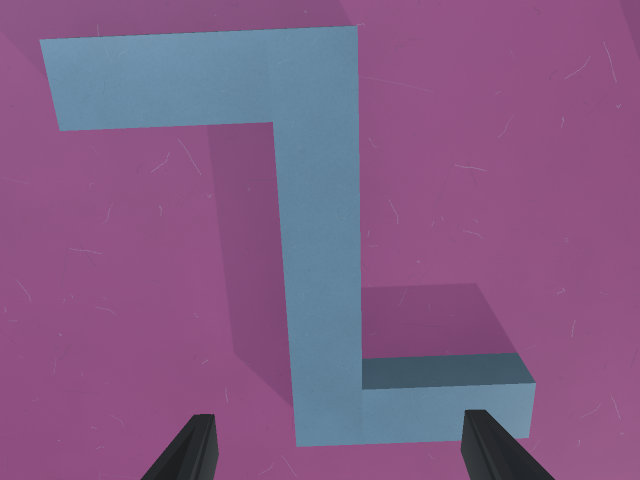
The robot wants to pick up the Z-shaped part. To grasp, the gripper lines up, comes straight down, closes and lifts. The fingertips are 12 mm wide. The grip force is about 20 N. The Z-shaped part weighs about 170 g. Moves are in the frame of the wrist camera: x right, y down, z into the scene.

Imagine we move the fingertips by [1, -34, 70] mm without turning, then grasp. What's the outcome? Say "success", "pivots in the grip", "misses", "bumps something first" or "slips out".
misses

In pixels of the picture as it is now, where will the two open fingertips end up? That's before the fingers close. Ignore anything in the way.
[258, 267] and [414, 265]
